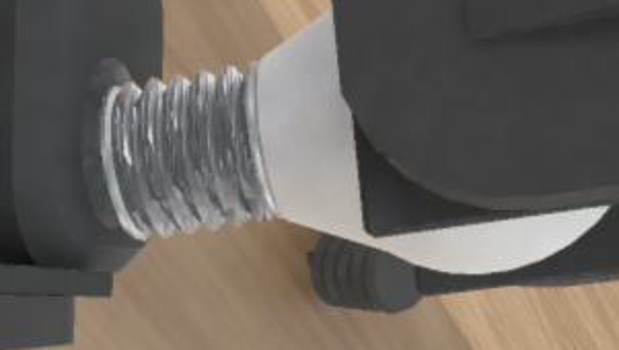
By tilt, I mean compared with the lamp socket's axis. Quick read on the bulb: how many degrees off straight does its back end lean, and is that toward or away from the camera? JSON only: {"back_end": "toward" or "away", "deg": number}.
{"back_end": "away", "deg": 3}
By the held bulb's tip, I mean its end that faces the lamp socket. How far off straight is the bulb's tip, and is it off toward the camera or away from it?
3°, toward the camera
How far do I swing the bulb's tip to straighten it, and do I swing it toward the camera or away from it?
3°, away from the camera
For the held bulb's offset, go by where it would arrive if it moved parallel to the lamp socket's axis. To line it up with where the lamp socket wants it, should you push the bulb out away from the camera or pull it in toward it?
Push out
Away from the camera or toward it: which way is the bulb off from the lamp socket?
toward
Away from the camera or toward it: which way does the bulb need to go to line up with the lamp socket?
away
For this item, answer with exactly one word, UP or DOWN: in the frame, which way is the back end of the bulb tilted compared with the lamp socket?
UP
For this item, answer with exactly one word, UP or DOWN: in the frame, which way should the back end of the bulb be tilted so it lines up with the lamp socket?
DOWN
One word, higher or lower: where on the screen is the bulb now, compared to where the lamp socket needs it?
lower
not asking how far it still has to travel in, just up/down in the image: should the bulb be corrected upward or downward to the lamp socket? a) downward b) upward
b
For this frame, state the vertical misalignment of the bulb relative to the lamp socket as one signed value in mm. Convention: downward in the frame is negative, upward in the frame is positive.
-1.6 mm
